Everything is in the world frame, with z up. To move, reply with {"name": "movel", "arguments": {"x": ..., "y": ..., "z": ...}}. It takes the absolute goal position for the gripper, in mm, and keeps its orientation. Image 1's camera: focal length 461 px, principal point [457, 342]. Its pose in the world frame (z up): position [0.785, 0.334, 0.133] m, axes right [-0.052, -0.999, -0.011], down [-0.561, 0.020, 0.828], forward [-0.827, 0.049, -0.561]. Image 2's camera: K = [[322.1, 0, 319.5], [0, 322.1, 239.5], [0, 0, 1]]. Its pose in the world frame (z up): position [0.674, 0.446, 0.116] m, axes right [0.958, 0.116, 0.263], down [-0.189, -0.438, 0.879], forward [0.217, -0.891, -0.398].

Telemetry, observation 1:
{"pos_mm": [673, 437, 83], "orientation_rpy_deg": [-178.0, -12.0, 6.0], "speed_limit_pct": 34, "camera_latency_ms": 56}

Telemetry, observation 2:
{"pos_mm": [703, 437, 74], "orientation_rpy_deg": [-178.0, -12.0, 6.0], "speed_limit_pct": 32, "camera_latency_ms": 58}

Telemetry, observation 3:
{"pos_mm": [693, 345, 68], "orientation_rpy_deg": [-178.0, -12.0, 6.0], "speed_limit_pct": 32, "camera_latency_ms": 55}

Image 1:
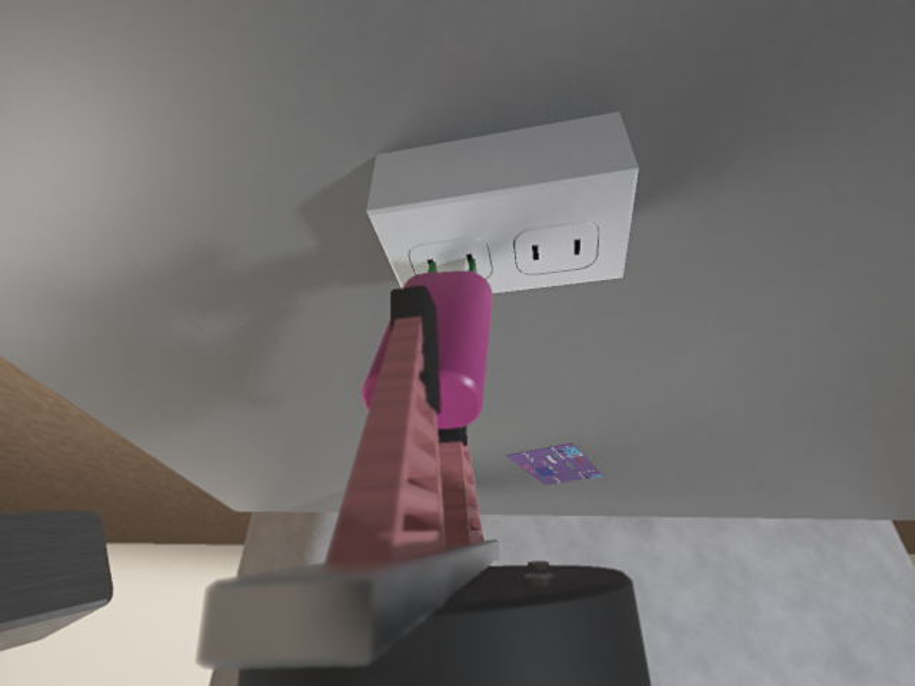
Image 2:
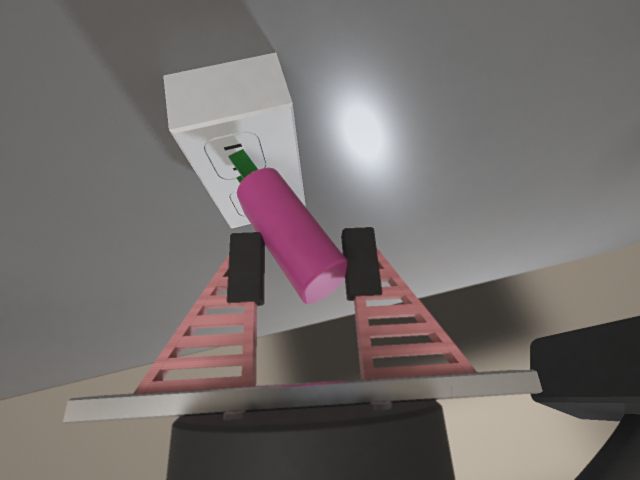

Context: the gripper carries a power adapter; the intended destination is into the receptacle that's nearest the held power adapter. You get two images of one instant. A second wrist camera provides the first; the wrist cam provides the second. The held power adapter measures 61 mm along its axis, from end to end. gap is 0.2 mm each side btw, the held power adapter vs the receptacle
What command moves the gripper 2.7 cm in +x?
{"name": "movel", "arguments": {"x": 720, "y": 345, "z": 68}}
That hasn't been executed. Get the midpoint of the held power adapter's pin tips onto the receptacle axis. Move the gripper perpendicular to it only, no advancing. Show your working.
Now at [693, 345, 68]
Move by [0, 1, 0]
x: 693 + 0 = 693
y: 345 + 1 = 346
z: 68 + 0 = 68
=> {"name": "movel", "arguments": {"x": 693, "y": 346, "z": 68}}
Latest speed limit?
32%
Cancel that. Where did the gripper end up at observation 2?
[703, 437, 74]
